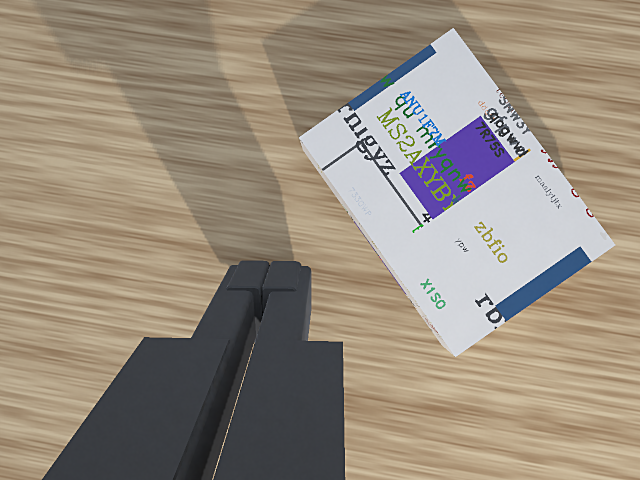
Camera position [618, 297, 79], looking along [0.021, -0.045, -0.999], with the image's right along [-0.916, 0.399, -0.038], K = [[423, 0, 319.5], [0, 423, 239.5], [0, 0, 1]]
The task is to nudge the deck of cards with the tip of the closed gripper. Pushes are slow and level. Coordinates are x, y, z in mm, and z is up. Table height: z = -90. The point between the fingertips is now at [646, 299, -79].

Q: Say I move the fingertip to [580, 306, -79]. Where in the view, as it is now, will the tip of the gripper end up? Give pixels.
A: [441, 235]

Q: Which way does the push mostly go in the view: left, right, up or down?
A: right

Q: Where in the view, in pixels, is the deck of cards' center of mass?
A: [447, 194]

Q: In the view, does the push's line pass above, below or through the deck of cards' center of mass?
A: Below it

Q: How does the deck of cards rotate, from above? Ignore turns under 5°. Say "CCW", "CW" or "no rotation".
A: CCW

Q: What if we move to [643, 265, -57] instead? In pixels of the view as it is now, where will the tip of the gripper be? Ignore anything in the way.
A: [229, 194]

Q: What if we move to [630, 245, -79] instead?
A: [253, 138]

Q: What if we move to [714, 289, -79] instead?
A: [96, 335]
